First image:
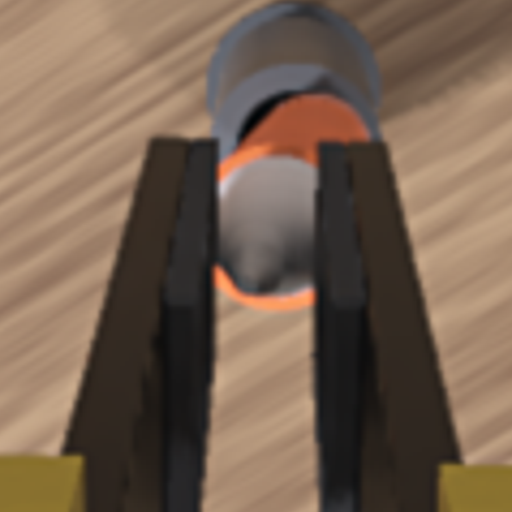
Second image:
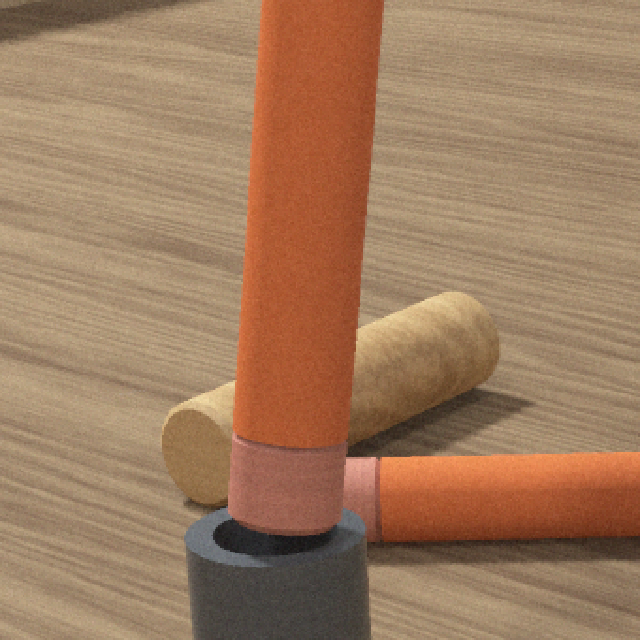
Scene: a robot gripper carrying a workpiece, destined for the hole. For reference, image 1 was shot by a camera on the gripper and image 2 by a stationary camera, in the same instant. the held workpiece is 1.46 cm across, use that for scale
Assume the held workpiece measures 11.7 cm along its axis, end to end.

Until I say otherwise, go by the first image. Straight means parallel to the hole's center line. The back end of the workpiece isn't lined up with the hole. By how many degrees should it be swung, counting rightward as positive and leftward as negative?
+3.6°
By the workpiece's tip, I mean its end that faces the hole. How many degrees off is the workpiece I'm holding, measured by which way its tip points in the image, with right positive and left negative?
3.6°
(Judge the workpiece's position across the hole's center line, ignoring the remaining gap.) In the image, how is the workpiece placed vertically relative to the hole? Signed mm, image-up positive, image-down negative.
+0.7 mm
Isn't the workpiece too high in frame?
Yes
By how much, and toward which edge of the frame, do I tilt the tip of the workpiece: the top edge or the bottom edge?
8.4° toward the top edge
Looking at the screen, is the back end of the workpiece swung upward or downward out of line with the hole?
upward
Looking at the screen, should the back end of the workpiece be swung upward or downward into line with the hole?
downward
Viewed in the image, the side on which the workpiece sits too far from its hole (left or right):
Right
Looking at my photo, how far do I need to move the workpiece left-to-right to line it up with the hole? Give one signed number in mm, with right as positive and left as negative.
-2.6 mm
